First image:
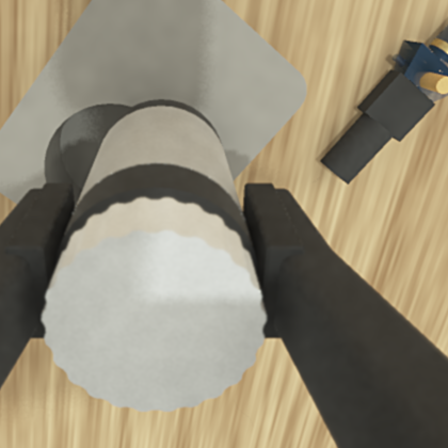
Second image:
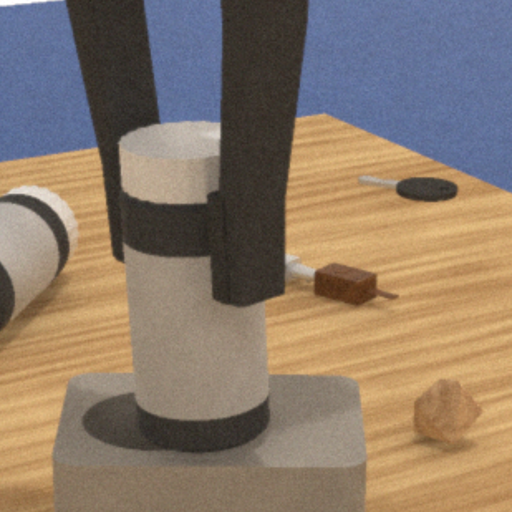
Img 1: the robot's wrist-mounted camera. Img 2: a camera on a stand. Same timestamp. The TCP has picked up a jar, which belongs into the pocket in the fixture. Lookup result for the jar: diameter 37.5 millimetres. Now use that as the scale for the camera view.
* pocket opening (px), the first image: x=113, y=172
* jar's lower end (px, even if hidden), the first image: x=162, y=158
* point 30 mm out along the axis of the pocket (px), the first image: x=104, y=207
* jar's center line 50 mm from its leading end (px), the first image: x=158, y=231
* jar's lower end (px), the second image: x=204, y=427
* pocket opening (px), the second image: x=157, y=419
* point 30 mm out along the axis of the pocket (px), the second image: x=156, y=322
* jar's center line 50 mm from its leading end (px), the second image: x=193, y=261
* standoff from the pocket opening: 1.5 mm
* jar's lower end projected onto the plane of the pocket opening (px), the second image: x=204, y=432
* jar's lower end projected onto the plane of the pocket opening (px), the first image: x=162, y=157
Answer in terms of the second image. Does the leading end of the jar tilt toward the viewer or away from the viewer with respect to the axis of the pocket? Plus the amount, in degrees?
away, 0.3 degrees
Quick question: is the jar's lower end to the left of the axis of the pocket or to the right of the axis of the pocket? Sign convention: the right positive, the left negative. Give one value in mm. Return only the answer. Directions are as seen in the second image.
13.2
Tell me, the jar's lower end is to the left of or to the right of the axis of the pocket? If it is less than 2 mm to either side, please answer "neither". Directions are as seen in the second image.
right
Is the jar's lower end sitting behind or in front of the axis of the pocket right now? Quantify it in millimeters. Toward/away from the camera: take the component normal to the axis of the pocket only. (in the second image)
in front, 9.4 mm
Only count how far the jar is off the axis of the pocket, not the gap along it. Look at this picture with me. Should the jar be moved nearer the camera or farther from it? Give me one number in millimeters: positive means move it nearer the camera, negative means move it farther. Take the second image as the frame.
-9.4 mm
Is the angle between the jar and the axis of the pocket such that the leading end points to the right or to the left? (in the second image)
right
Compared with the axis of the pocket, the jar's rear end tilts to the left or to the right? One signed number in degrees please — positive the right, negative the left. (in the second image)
-2.9
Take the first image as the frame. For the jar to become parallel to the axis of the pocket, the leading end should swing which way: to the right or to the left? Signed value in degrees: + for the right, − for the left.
-1.2
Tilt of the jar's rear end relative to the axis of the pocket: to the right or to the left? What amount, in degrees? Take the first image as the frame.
left, 1.2 degrees
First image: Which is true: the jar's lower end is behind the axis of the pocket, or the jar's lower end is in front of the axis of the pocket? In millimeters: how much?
in front, 6.9 mm
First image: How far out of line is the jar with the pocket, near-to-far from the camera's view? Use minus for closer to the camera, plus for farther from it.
-6.9 mm
